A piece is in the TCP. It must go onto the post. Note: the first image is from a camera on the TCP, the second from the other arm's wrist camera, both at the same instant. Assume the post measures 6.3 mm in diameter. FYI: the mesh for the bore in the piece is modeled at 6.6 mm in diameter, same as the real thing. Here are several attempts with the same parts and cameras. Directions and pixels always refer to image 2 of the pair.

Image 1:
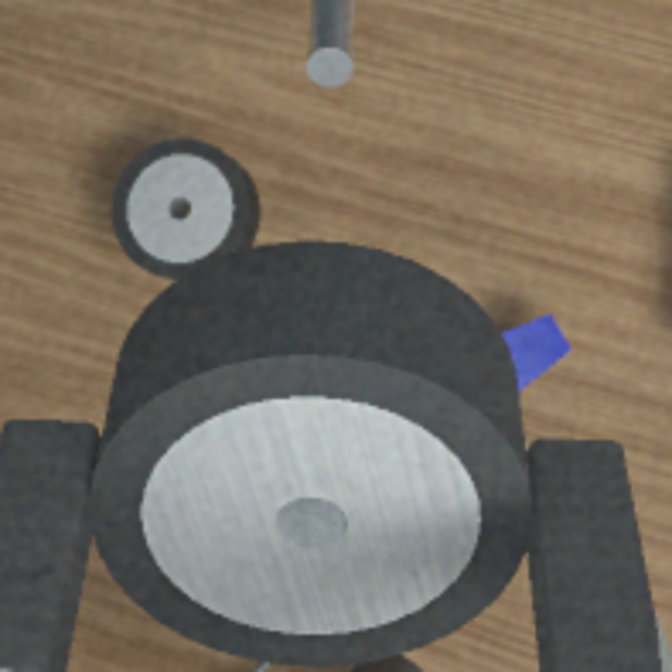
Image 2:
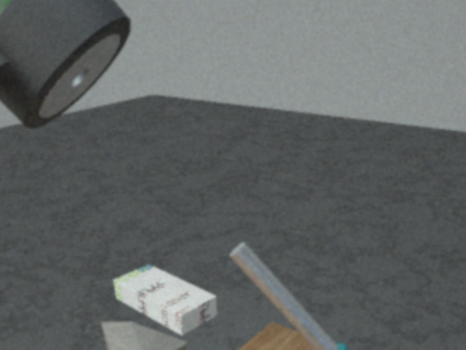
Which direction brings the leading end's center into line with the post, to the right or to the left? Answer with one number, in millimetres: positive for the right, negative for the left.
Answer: 0.0

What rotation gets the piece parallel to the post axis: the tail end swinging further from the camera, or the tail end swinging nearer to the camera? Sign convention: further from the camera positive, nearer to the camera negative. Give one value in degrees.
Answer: 0

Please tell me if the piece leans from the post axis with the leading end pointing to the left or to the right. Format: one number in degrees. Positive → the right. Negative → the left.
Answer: 0

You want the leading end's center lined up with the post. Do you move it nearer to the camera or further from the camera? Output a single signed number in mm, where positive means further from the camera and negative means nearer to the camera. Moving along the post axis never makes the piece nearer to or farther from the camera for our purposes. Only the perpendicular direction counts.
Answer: 0.0
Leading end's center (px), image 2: (80, 77)
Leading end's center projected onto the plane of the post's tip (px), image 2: (237, 249)

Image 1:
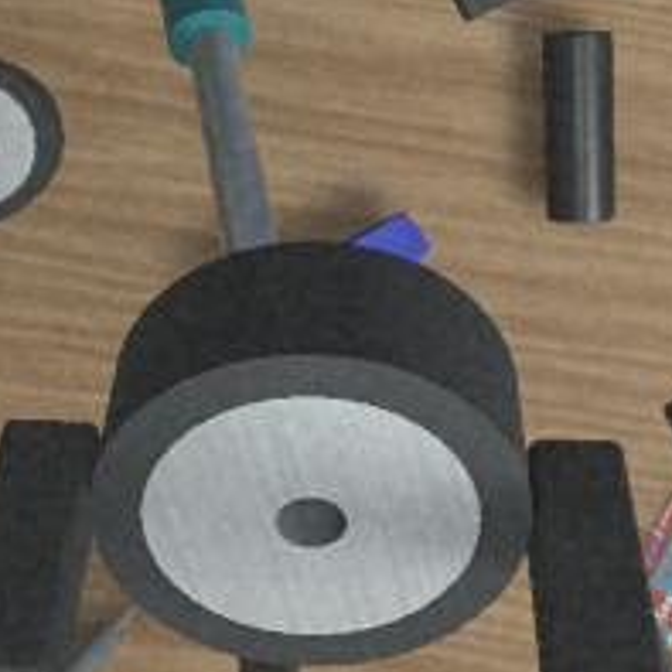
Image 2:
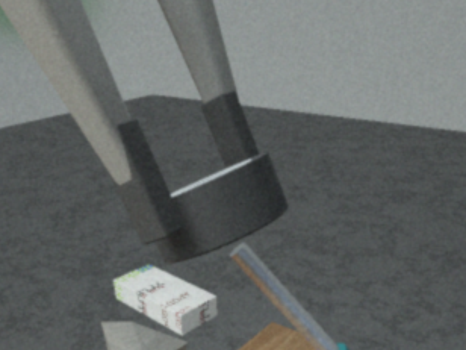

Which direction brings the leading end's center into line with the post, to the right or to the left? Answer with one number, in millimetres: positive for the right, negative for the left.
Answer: -0.5

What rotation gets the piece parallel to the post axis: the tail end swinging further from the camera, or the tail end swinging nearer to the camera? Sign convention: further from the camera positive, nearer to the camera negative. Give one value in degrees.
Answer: -1

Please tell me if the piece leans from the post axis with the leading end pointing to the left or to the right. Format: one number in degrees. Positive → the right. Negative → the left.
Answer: -19

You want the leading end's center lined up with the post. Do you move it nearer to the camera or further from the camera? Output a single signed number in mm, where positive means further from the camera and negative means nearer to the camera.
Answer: +4.3
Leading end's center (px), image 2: (225, 234)
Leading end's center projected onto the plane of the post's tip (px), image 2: (240, 250)

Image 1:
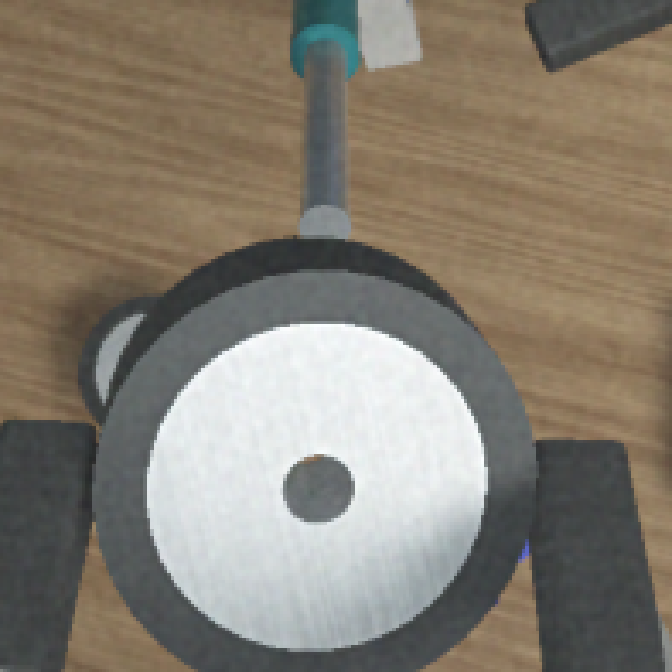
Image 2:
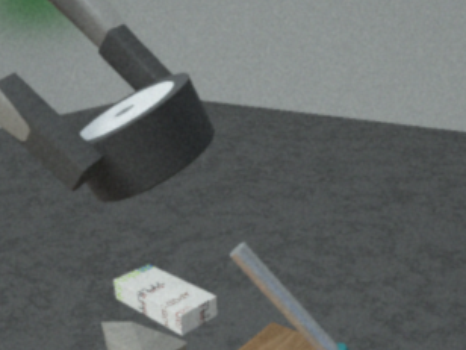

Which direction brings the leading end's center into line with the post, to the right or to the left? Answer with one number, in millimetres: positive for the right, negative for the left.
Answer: +0.8

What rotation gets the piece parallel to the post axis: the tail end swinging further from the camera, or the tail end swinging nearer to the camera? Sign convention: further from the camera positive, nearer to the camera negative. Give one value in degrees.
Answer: +17

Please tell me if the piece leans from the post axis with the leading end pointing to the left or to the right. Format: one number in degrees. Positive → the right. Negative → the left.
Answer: -13

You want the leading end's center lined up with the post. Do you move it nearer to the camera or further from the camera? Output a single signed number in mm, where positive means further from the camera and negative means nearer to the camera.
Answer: -3.2
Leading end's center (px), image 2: (155, 163)
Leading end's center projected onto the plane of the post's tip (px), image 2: (233, 249)

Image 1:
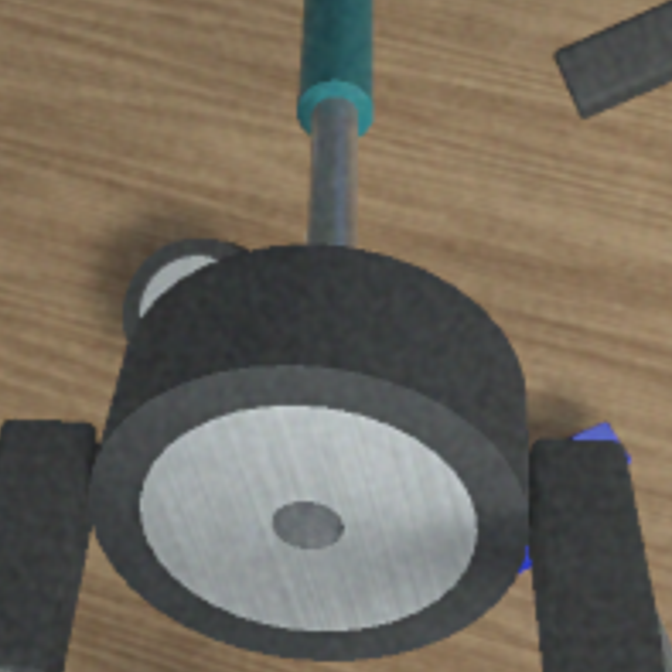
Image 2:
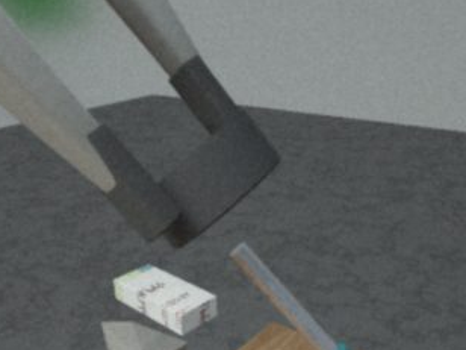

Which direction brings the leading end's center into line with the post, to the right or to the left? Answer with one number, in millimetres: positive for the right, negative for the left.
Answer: -6.7

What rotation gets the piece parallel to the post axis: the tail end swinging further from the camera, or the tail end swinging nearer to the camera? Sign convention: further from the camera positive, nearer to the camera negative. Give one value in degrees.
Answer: -3

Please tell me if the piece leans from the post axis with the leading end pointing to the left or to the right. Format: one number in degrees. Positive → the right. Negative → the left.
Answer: -2

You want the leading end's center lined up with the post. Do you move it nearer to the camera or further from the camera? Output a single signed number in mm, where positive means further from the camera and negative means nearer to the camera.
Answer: +5.3
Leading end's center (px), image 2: (227, 205)
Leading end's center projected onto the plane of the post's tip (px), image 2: (255, 236)

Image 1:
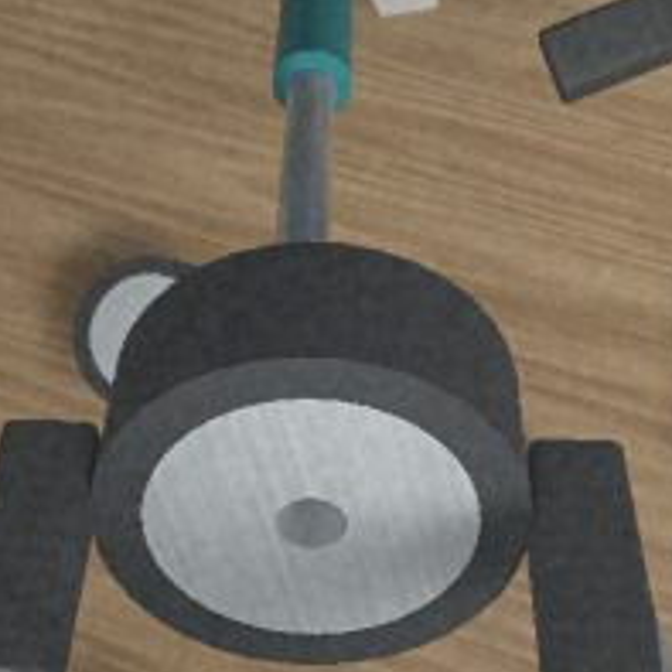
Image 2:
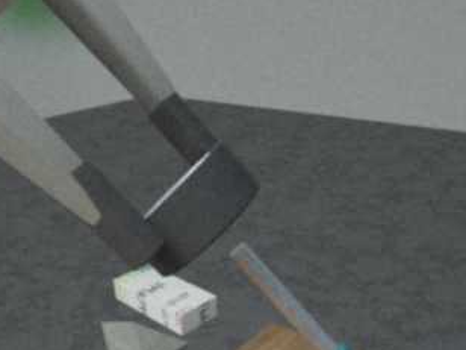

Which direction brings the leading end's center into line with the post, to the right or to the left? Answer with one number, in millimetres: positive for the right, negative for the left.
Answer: +2.2

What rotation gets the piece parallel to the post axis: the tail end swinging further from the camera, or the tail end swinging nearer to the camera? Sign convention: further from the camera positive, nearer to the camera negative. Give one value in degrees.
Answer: -1

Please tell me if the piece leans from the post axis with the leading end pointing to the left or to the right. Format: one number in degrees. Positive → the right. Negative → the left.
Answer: +1

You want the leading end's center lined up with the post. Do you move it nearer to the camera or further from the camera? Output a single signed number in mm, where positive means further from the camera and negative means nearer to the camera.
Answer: +1.1
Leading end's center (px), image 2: (210, 231)
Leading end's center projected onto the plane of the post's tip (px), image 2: (232, 254)
